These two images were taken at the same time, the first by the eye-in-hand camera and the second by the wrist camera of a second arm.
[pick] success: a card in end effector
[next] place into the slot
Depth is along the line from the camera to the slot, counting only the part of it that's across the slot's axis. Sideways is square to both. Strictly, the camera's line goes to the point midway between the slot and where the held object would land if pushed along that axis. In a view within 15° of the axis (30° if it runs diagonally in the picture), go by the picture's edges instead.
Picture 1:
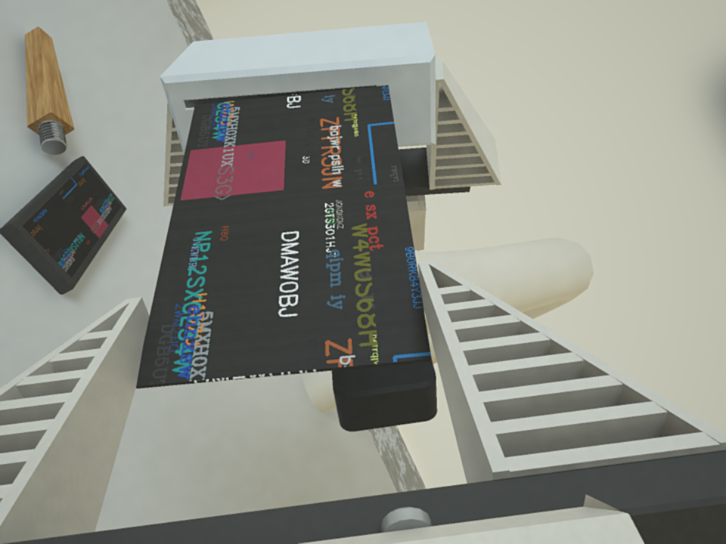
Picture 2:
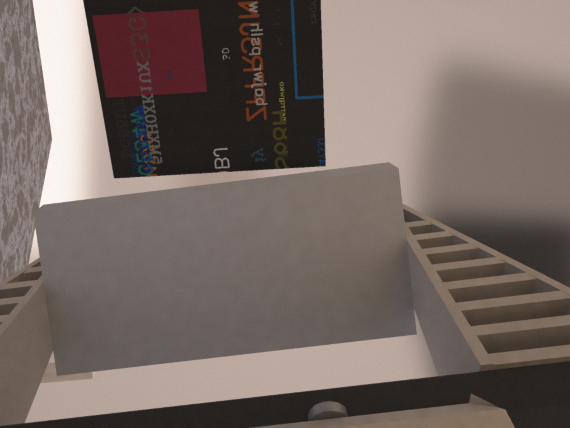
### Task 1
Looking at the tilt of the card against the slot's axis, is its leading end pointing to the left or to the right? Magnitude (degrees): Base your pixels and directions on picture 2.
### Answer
1° left
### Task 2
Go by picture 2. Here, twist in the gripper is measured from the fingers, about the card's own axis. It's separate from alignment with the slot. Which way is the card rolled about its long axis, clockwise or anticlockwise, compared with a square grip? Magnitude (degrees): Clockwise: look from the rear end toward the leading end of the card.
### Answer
0°
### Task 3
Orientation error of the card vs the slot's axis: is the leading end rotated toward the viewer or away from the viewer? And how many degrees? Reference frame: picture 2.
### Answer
15° away
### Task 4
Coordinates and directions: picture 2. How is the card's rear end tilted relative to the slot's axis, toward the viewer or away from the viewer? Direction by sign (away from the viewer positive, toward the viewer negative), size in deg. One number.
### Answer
-15
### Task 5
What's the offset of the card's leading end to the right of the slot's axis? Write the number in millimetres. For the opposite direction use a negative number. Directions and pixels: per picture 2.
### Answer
4
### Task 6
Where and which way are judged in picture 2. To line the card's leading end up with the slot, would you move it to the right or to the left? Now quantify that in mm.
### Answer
4 mm left
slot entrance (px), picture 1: (279, 97)
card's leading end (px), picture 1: (291, 96)
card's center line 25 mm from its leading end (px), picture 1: (289, 154)
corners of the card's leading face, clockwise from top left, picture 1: (199, 104), (383, 84), (383, 87), (200, 107)
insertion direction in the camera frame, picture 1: [0.02, -0.61, 0.79]
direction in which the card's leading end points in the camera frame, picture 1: [-0.06, -0.78, 0.62]
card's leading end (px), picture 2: (219, 172)
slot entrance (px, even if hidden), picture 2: (204, 188)
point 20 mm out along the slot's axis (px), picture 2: (194, 108)
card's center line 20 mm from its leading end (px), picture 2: (211, 90)
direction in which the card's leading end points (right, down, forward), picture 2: [0.06, 0.96, 0.29]
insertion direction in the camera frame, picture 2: [0.12, 0.99, 0.04]
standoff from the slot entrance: 4 mm
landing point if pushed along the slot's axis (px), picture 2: (221, 186)
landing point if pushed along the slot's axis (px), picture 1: (293, 91)
